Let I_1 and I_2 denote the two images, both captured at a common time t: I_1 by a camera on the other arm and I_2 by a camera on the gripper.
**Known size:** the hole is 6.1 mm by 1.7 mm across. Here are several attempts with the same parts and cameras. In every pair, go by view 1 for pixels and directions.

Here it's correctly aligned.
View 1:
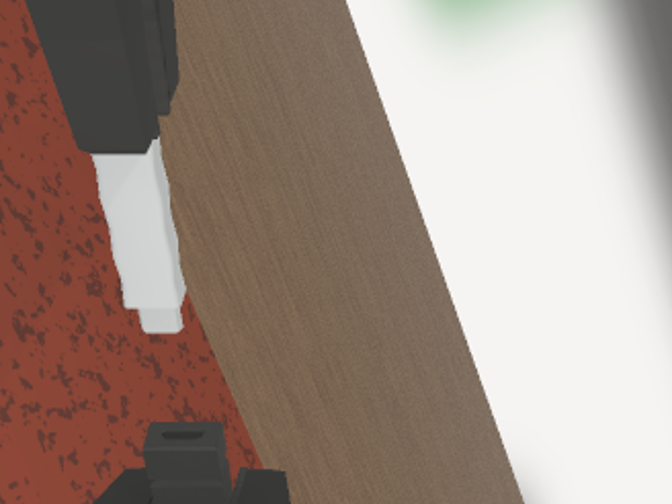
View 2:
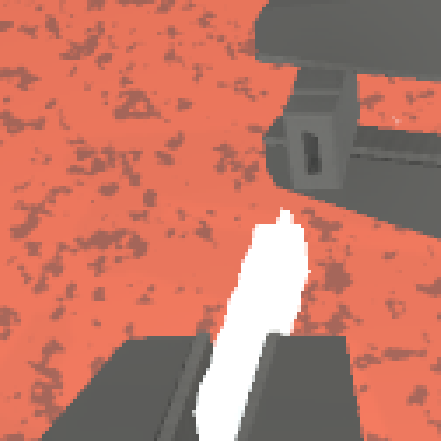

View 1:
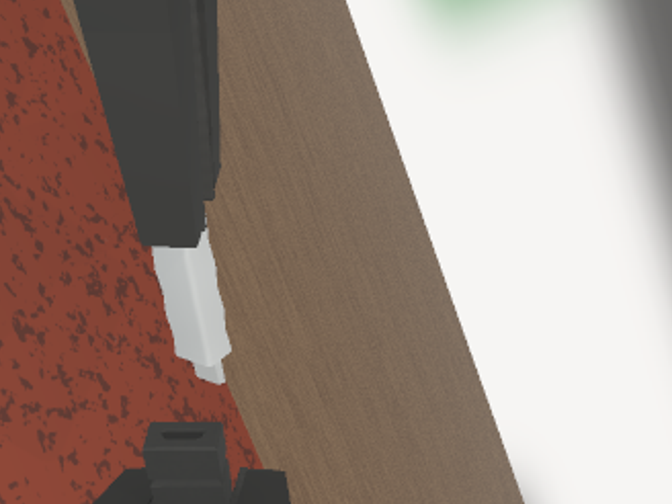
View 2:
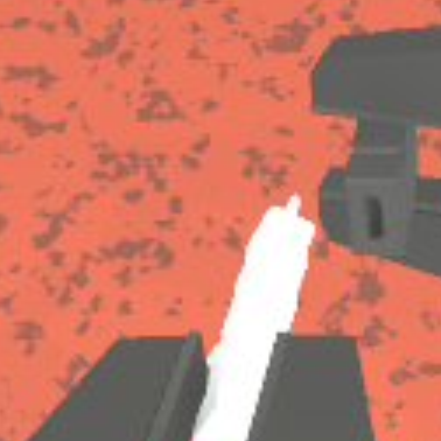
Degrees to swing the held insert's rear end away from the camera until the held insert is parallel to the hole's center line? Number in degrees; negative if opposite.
-0.8

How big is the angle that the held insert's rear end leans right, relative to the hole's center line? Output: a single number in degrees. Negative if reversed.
-2.6

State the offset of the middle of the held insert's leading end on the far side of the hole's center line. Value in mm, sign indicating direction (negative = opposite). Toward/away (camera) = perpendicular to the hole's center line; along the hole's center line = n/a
8

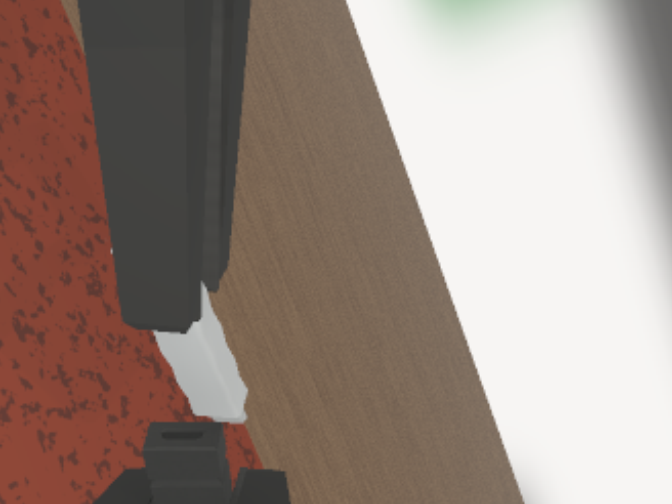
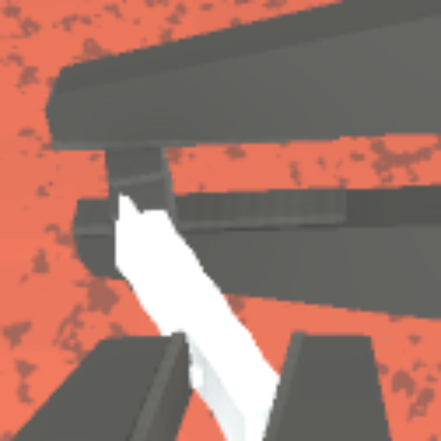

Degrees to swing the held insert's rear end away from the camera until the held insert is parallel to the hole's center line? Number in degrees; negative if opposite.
15.5

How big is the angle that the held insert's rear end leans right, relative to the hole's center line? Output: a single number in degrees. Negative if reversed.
-10.1

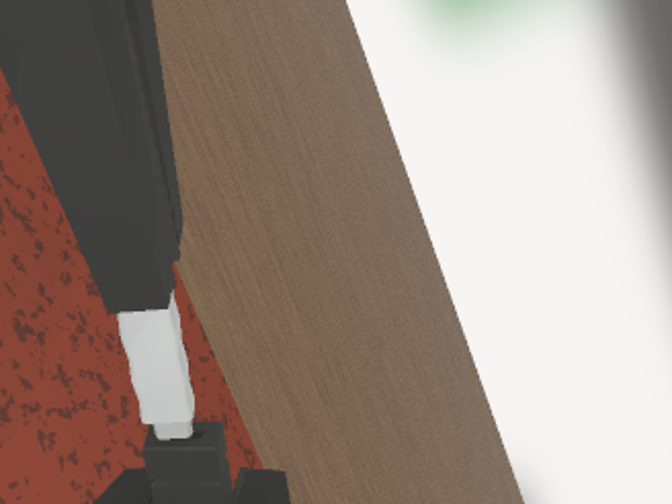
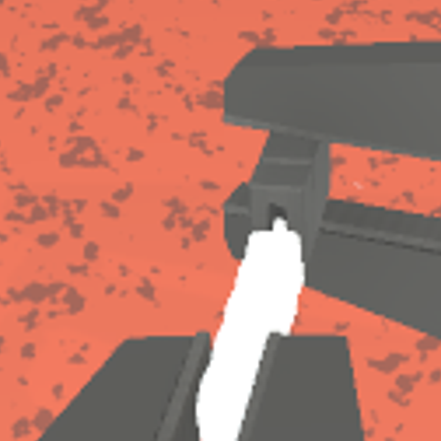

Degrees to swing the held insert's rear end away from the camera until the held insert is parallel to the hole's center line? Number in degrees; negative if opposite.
1.3

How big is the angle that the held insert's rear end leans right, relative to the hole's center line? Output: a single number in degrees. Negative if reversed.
-0.4

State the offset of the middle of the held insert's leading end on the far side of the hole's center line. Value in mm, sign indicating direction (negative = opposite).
0

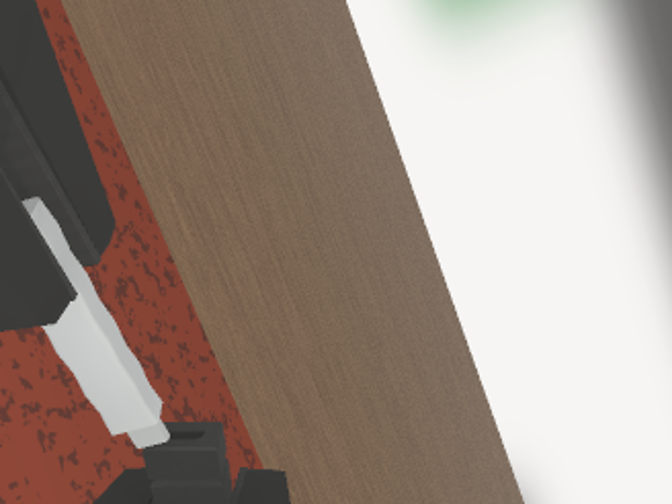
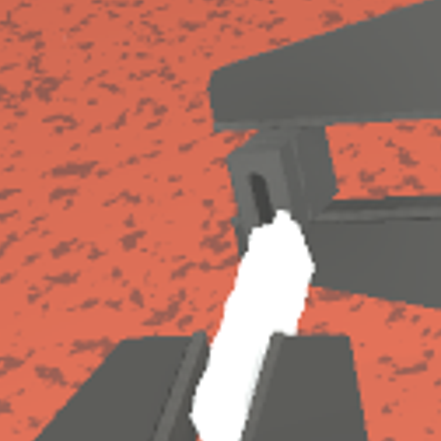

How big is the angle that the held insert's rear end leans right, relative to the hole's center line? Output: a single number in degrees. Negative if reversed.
-15.0

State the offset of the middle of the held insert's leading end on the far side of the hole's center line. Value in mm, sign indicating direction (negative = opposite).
-2
